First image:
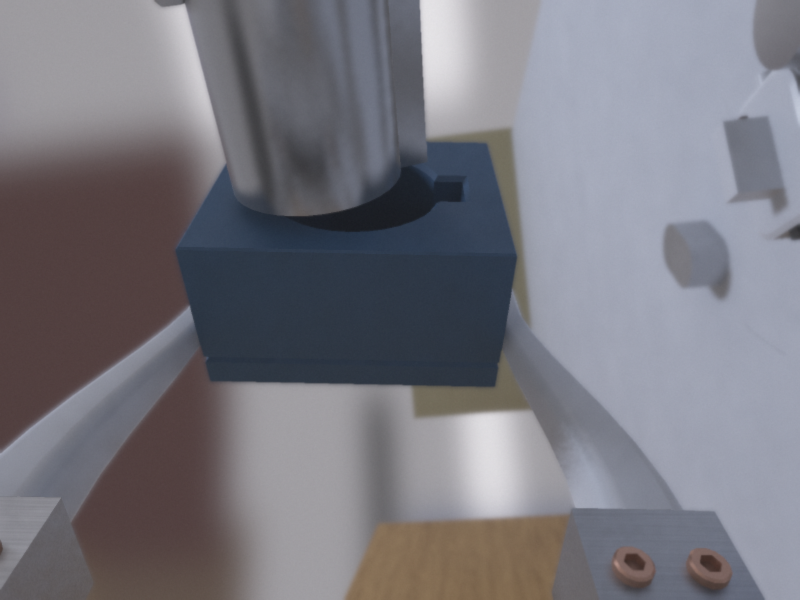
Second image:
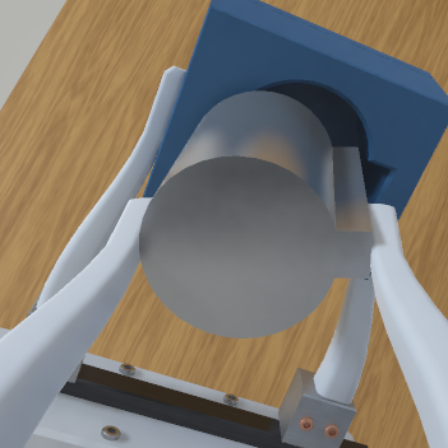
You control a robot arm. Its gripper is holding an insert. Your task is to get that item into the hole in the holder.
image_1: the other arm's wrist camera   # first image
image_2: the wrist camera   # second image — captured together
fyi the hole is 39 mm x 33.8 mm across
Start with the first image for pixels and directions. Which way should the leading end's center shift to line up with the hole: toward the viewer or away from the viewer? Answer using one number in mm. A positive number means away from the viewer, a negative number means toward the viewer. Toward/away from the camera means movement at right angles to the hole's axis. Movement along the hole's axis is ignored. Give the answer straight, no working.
2.3
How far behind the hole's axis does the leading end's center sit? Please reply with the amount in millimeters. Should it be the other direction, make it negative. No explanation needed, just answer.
-2.3
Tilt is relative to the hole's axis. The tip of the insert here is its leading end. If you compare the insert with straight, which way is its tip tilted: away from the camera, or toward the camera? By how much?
Toward the camera, 3 degrees
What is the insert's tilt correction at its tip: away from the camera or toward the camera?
The tip needs 3° away from the camera.
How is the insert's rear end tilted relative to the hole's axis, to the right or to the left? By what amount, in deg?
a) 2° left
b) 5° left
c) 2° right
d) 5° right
b
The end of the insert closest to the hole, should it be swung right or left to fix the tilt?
It should be swung left.
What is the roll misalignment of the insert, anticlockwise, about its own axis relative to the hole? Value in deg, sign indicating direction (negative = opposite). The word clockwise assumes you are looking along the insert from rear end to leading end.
22
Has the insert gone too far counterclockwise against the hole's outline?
Yes
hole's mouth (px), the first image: (356, 186)
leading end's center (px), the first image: (317, 176)
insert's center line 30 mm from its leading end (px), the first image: (290, 8)
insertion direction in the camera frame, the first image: [-0.02, 0.79, 0.62]
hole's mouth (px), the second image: (296, 156)
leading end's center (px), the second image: (261, 163)
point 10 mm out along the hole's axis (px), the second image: (297, 172)
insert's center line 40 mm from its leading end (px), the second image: (244, 229)
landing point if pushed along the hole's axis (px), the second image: (261, 157)
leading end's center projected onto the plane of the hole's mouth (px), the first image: (319, 193)
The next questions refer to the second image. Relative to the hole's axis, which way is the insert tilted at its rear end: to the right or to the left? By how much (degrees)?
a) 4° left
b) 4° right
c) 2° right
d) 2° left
a
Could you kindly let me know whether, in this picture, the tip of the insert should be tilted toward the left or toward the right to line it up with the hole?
The tip should be tilted toward the left.
